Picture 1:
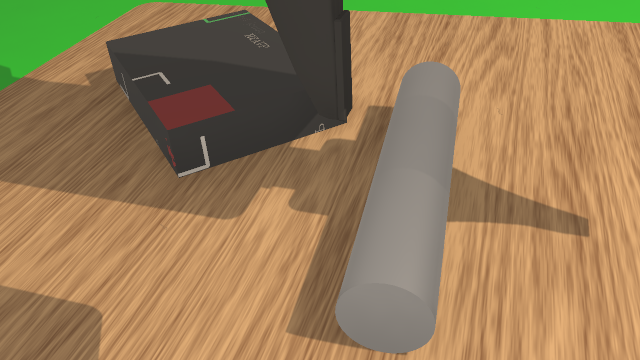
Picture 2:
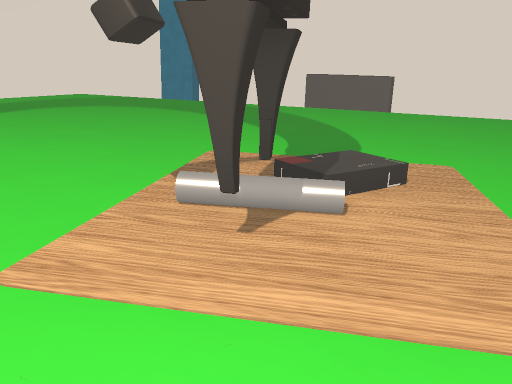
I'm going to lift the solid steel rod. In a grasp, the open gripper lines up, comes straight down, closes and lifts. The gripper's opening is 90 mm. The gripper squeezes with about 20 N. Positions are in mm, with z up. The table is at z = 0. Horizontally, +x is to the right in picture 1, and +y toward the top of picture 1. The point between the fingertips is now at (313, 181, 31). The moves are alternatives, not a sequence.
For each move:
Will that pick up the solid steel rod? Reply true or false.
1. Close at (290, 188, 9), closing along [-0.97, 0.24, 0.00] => true
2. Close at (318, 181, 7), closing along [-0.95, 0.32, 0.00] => true
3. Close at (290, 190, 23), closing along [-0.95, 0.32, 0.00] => false
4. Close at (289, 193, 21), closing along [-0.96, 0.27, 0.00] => false
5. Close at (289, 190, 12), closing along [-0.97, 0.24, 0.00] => true
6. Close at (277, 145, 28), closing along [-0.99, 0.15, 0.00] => false
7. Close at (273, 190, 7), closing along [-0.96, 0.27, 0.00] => true
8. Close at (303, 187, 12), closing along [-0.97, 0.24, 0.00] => true
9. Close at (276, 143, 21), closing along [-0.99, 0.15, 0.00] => false
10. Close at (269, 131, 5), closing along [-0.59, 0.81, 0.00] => false
